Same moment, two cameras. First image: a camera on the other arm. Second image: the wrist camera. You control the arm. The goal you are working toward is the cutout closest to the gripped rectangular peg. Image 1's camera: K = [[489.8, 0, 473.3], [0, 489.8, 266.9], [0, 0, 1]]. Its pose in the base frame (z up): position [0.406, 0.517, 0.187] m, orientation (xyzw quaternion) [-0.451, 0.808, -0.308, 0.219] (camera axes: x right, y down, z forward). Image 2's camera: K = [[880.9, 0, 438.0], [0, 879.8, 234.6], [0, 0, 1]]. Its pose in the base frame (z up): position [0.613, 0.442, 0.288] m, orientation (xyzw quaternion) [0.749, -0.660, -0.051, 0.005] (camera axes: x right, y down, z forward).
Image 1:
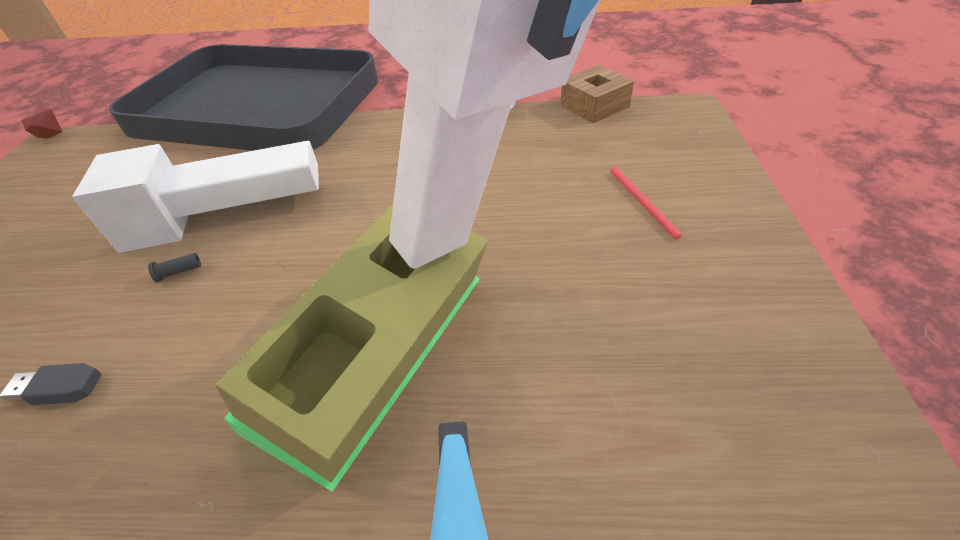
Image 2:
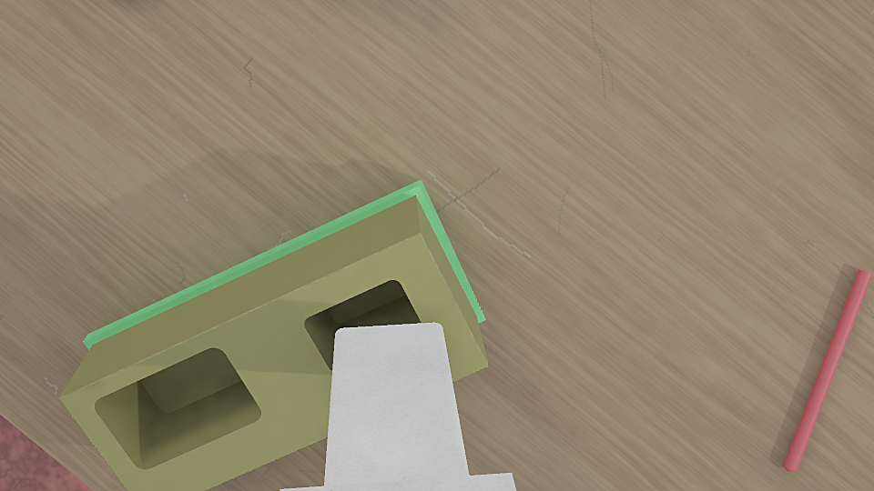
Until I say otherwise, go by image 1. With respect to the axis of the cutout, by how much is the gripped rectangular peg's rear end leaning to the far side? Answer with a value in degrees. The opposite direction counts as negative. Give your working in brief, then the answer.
If it were straight, the gripped rectangular peg would be seen about 39° from end-on
It's seen about 39° from end-on
Its rear end leans 39 - 39 = 0°
Answer: 0

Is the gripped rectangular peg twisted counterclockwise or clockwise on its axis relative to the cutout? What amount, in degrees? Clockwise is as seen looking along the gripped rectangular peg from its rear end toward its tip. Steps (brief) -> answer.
Across its tip, its midline runs from (400, 254) to (455, 228)
Matched to the cutout, that would run from (410, 262) to (445, 221)
So it's rolled about 23° clockwise
Answer: Clockwise, 23°
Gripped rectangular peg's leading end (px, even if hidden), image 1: (428, 241)
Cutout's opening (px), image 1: (405, 246)
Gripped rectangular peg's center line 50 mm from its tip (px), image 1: (448, 153)
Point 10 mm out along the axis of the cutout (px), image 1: (407, 232)
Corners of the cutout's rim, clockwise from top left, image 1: (406, 215), (442, 236), (405, 280), (366, 257)
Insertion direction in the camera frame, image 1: [-0.20, 0.57, 0.80]
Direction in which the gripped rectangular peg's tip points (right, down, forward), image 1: [-0.21, 0.58, 0.79]
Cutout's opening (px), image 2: (364, 326)
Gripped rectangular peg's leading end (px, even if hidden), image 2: (390, 355)
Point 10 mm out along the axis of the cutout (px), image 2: (363, 343)
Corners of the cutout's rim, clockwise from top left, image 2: (300, 320), (397, 276), (426, 332), (332, 374)
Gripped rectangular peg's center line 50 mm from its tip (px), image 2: (395, 459)
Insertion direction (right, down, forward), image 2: [-0.07, -0.36, 0.93]
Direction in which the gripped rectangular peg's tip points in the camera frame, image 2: [-0.08, -0.35, 0.93]
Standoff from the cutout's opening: 6.5 mm
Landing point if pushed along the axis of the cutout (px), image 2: (390, 344)
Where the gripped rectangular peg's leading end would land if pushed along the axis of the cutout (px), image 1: (426, 250)
